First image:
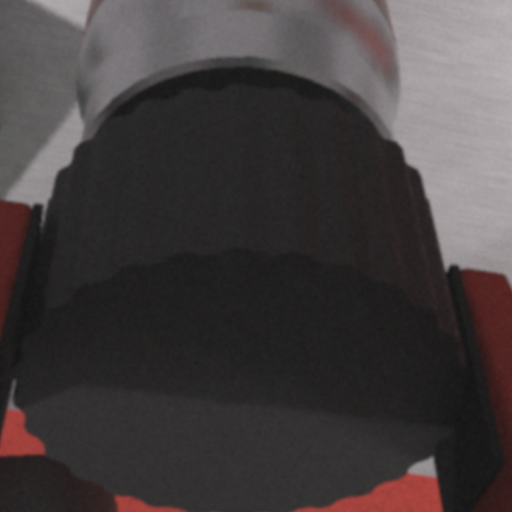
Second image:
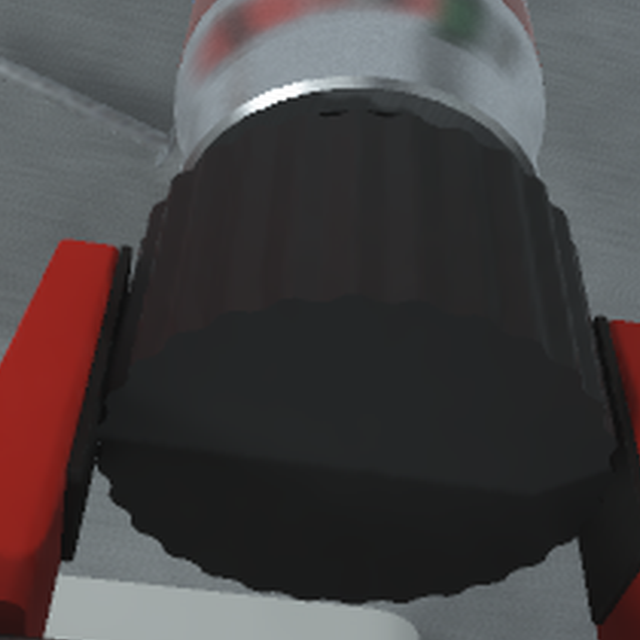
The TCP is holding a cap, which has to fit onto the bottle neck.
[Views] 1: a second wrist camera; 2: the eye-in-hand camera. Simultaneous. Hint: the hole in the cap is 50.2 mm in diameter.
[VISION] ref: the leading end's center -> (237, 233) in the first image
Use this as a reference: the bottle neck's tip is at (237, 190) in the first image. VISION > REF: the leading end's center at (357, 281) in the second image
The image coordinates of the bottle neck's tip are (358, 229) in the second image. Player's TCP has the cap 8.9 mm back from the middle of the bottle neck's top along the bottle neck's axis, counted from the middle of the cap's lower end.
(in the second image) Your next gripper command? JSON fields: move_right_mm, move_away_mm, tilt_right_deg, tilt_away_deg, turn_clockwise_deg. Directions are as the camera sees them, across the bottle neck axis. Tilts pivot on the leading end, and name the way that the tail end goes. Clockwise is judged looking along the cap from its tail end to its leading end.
{"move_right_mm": 0.0, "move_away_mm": -0.2, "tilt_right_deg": 0, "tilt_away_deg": 0, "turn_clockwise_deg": 0}
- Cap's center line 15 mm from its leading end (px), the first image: (238, 320)
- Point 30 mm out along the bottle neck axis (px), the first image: (237, 361)
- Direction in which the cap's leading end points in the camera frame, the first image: [0.01, -0.61, 0.79]
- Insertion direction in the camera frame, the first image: [0.02, -0.61, 0.80]
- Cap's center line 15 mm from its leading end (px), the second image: (355, 379)
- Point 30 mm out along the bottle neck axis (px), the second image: (356, 424)
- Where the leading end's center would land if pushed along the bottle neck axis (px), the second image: (357, 230)
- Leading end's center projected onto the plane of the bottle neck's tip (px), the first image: (238, 189)
